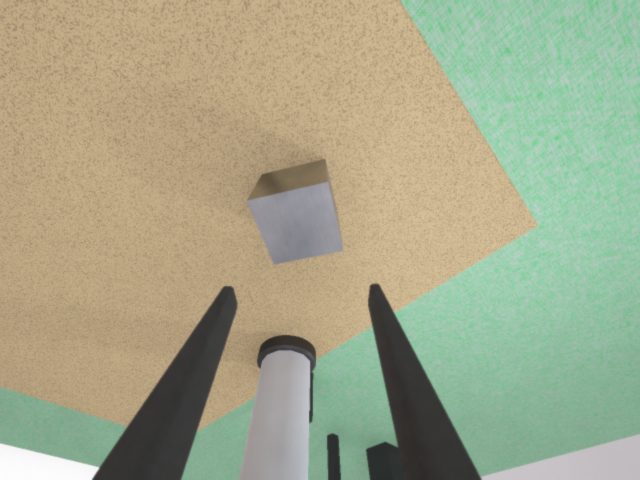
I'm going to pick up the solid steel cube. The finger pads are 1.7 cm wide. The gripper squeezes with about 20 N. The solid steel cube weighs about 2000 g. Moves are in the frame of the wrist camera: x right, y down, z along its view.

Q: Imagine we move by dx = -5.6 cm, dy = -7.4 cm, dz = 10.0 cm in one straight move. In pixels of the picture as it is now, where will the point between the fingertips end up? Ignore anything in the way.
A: (250, 193)

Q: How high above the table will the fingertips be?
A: 1.9 cm

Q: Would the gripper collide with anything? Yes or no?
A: Yes
